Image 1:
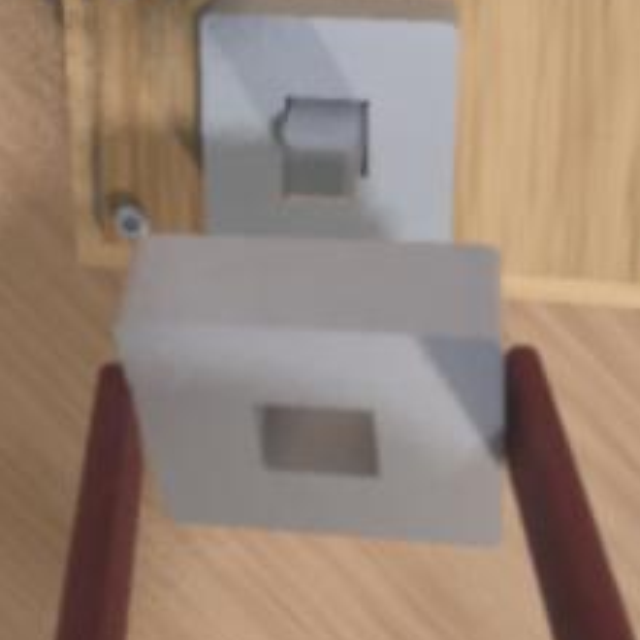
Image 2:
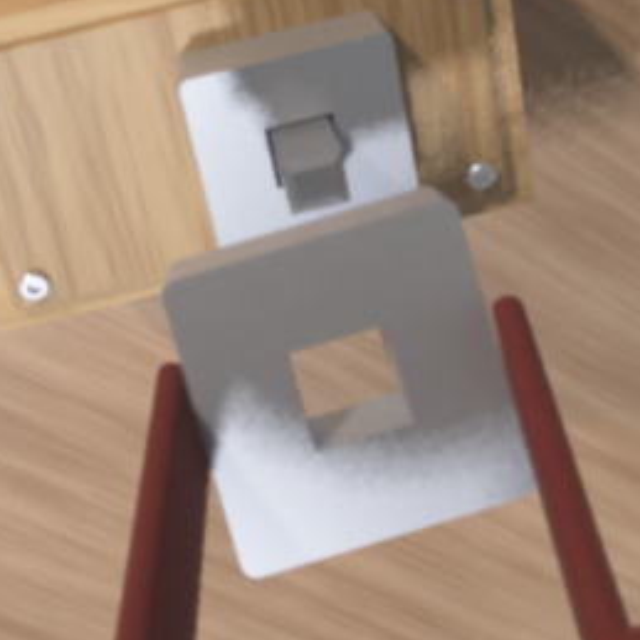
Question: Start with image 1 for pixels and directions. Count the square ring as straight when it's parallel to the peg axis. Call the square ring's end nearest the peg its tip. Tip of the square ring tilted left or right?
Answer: Left

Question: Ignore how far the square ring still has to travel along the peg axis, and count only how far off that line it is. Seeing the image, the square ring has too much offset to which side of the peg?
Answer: The right

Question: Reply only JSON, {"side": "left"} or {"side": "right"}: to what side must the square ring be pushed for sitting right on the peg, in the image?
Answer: {"side": "left"}

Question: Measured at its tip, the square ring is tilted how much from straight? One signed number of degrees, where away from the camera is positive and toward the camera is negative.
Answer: -21.6°

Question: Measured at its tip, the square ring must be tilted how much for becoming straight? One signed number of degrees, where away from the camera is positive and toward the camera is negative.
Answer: +21.6°

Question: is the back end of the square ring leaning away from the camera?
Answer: yes

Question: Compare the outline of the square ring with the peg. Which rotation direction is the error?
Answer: Counterclockwise

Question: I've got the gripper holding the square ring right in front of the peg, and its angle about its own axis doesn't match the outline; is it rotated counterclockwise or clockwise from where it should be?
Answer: It's rotated 3.0° counterclockwise from where it should be.
